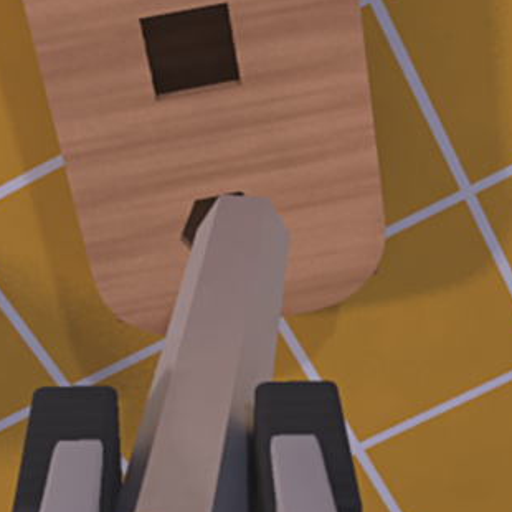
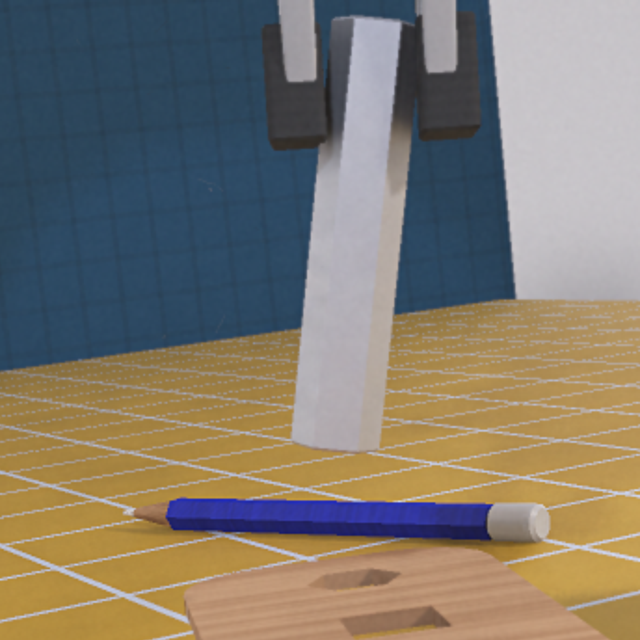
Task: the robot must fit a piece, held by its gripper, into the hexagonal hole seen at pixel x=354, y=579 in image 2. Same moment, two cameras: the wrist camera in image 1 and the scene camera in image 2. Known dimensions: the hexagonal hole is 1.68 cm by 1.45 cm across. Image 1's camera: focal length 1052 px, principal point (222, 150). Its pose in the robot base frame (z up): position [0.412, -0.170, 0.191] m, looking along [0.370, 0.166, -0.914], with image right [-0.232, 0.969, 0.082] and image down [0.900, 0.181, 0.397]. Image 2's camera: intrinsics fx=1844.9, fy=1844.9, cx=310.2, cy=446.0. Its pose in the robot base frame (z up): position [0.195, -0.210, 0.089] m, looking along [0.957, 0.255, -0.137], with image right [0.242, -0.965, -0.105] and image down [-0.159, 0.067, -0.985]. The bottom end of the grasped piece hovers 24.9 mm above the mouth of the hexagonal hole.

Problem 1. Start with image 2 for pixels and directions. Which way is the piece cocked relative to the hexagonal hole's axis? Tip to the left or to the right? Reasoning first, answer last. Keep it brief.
Tip at (334, 447)
50 mm back along its center line: (365, 137)
If it were straight, that would be at (302, 137)
The difference has a component of 63.3 px to the right
At about 6.29 px/mm, that's 63.3 / 6.29 = 10.1 mm
Its tail end leans asin(10.1 / 50) = 12° that way, so its tip points to the left
Answer: left
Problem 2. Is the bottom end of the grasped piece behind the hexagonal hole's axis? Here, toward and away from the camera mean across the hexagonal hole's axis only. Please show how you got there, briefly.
Image 2: tip at (334, 447), hexagonal hole at (354, 579)
Image 1: tip at (244, 230), hexagonal hole at (225, 230)
Let g be the gap along the axis, d the offset away from image 2's camera, and s the offset to the right in image 2
s ≈ -1.0 mm
In image 2 it looks 21.6 mm out along the axis: 0.98 g + 0.21 d = 21.6
In image 1 it looks 0.5 mm out along the axis: 0.47 g + 0.87 d - 0.13 s = 0.5
Solving: g = 24.8 mm, d = -13.0 mm
Answer: no
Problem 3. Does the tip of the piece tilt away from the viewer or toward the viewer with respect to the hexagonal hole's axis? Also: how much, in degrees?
toward, 1°
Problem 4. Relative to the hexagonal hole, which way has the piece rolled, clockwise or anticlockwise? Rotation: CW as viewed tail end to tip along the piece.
clockwise
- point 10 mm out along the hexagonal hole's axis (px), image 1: (229, 257)
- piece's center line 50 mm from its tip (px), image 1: (198, 446)
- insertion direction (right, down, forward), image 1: [-0.08, -0.40, 0.91]
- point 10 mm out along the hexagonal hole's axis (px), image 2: (348, 522)
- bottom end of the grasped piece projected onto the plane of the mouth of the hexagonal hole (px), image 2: (350, 596)
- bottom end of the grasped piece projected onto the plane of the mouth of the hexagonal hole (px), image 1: (229, 164)
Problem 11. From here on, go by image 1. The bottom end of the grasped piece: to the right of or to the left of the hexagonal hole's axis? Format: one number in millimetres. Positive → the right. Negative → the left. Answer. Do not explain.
3.1
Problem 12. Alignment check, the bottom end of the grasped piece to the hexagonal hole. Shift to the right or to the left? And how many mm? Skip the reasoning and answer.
left, 3.1 mm
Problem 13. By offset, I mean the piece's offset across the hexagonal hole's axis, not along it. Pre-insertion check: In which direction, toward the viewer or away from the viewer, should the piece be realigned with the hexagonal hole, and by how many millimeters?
Away from the viewer, 12.8 mm
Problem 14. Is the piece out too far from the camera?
No
